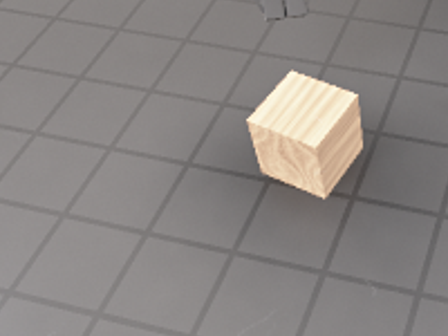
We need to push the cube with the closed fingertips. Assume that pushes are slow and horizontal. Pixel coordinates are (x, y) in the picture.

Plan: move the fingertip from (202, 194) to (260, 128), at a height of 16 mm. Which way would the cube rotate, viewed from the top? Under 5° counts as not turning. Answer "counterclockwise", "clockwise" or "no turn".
clockwise
